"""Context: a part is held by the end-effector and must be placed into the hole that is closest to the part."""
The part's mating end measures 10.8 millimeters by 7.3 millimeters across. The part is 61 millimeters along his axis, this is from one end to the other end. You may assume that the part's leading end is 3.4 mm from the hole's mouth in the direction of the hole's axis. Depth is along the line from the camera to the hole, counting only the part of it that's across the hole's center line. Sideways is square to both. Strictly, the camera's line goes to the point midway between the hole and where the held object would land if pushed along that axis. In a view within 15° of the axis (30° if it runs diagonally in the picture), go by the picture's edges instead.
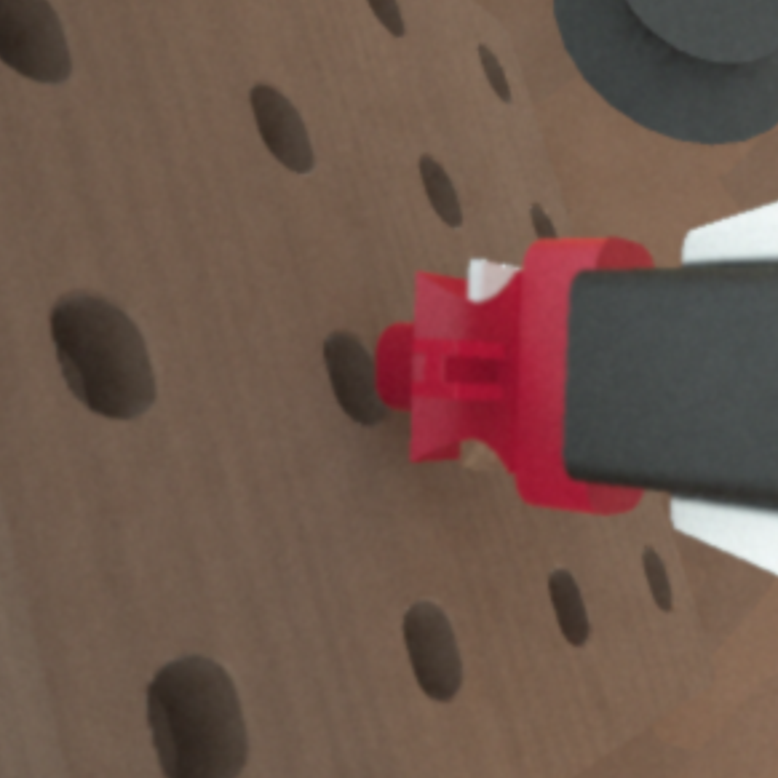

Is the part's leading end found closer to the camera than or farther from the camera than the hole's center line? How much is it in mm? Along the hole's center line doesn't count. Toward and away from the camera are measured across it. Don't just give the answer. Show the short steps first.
Leading end at (398, 366), hole at (358, 379)
Gap along the axis ≈ 3.4 mm
Pushed straight in, it lands at (377, 376)
Its miss has a component of 17.6 px farther from the camera
Scale that way ≈ 5.25 px/mm
Offset = 17.6 / 5.25 = 3.4 mm
Final answer: Farther, 3.4 mm
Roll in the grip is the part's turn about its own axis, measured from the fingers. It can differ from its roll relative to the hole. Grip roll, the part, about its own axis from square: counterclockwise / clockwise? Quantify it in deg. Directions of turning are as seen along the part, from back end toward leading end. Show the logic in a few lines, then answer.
Across its leading end, its midline runs from (397, 407) to (399, 325)
Square in the fingers, that would run from (397, 407) to (399, 325)
So it's rolled about 0°
Final answer: 0°
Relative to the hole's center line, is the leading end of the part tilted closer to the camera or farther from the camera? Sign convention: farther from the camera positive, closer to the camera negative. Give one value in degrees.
16
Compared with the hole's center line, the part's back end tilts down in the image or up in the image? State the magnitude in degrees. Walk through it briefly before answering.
Leading end at (398, 366)
50 mm back along its center line: (765, 385)
If it were straight, that would be at (762, 192)
The difference has a component of 165.8 px down in the image
At about 9.9 px/mm, that's 165.8 / 9.9 = 16.7 mm
Its back end leans asin(16.7 / 50) = 20° that way, so its leading end points up in the image
Final answer: Down, 20°
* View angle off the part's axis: 42°
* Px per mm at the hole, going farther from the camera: 5.4
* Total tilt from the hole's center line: 25°
